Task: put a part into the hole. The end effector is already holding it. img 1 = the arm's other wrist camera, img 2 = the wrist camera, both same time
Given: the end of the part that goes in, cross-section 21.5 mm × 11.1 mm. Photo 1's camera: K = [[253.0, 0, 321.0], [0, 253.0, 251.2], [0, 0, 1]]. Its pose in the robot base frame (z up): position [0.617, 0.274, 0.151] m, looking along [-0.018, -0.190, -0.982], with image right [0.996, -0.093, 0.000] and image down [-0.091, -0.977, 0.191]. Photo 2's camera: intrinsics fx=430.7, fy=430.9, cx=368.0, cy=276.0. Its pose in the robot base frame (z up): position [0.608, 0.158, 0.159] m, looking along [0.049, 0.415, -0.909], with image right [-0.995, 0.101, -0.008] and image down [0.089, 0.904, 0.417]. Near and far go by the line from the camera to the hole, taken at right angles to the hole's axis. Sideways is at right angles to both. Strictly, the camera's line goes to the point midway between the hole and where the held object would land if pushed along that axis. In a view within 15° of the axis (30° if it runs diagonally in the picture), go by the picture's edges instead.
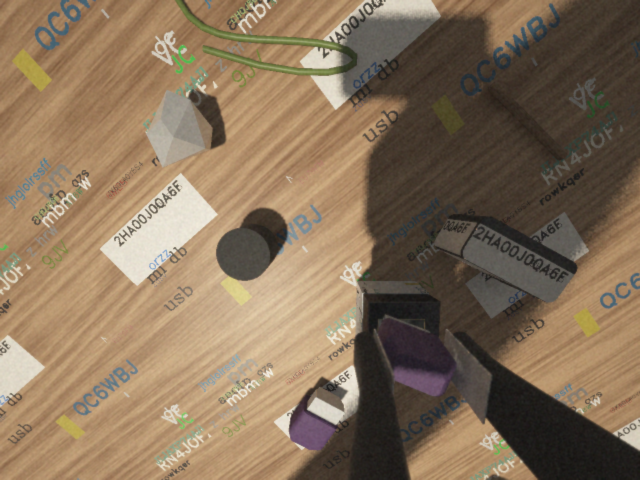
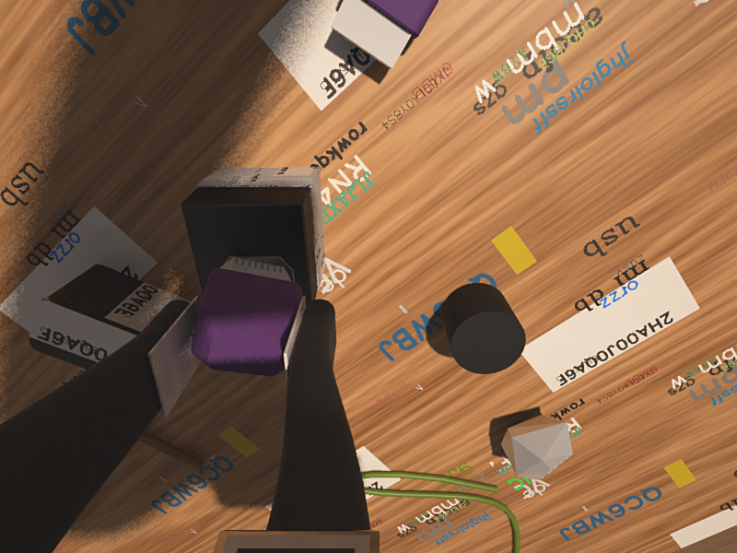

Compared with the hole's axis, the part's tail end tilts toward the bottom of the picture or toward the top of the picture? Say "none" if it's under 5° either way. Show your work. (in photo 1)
Tip at (402, 332)
30 mm back along its center line: (414, 364)
If it were straight, that would be at (429, 366)
The difference has a component of 1.1 px toward the top of the picture
At about 2.67 px/mm, that's 1.1 / 2.67 = 0.4 mm
Its tail end leans asin(0.4 / 30) = 1° that way, so its tip points toward the bottom of the picture
Answer: none
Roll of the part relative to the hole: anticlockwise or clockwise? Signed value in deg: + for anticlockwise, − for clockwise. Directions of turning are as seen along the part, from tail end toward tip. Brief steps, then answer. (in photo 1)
Across its tip, its midline runs from (380, 324) to (424, 341)
Matched to the hole, that would run from (379, 331) to (426, 334)
So it's rolled about 19° clockwise
Answer: -19
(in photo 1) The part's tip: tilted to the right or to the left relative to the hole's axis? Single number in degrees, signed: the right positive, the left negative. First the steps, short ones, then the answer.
Tip at (402, 332)
30 mm back along its center line: (414, 364)
If it were straight, that would be at (429, 366)
The difference has a component of 13.8 px to the left
At about 2.78 px/mm, that's 13.8 / 2.78 = 5.0 mm
Its tail end leans asin(5.0 / 30) = 10° that way, so its tip points to the right
Answer: 10
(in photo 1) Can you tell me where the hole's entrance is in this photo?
(401, 331)
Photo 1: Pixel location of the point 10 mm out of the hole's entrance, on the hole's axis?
(408, 340)
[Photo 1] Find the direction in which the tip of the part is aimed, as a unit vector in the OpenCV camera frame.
[0.17, -0.07, 0.98]
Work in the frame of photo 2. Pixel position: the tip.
(255, 277)
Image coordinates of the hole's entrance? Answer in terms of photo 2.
(257, 274)
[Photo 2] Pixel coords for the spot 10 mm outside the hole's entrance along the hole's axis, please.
(249, 291)
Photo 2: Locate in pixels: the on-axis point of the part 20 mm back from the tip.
(251, 315)
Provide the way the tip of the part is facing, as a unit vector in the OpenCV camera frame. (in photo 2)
[-0.16, -0.52, 0.84]
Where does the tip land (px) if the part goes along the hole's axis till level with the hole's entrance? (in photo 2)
(257, 274)
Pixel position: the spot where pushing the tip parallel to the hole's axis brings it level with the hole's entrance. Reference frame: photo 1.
(401, 331)
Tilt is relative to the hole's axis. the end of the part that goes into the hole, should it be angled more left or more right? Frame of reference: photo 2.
right
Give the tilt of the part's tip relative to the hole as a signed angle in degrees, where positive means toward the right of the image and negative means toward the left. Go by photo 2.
-9°
